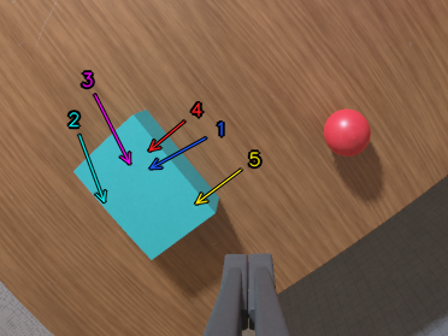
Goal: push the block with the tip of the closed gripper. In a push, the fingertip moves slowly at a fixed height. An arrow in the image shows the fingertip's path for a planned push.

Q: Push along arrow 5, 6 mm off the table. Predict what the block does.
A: It slides, and turns clockwise by about 20° (seen from above).
